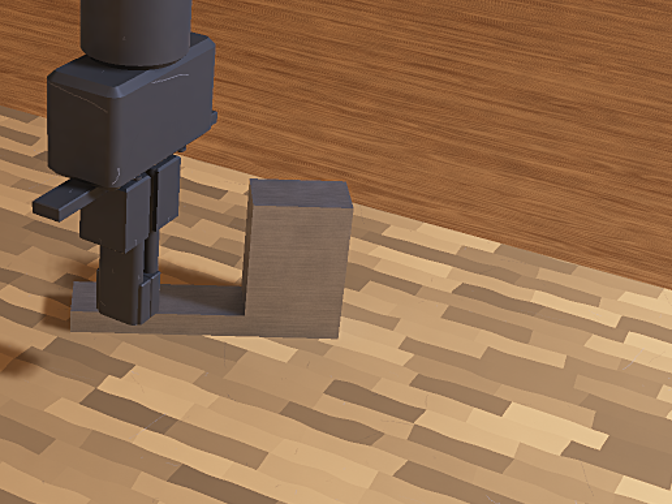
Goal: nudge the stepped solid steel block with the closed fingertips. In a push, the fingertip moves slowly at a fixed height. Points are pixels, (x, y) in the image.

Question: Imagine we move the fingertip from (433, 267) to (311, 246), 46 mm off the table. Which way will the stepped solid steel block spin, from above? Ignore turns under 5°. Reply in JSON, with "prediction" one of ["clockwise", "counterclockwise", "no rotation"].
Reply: {"prediction": "no rotation"}
